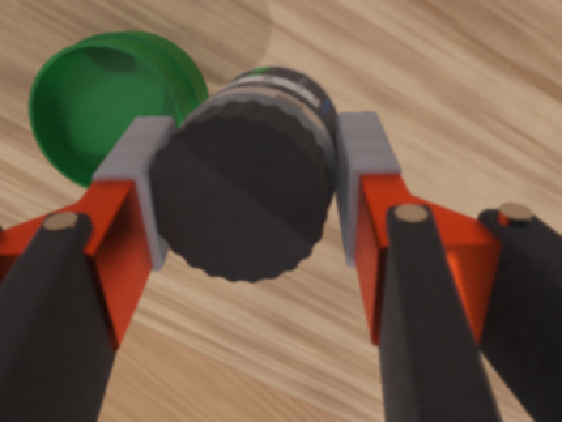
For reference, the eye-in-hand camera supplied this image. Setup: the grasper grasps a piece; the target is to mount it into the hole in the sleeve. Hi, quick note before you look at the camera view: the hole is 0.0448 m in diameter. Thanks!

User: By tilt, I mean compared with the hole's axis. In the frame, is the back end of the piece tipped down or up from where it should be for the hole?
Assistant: down

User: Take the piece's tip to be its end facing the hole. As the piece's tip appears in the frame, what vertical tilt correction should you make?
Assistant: Tip tilted down

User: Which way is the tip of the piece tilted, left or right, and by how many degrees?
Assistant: Right, 5 degrees

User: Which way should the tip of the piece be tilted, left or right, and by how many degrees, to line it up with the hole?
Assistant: Left, 5 degrees

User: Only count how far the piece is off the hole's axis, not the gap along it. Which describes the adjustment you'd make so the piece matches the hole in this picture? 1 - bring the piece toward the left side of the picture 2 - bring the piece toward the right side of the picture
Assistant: 1

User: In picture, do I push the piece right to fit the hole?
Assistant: No

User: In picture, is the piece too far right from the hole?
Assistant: Yes
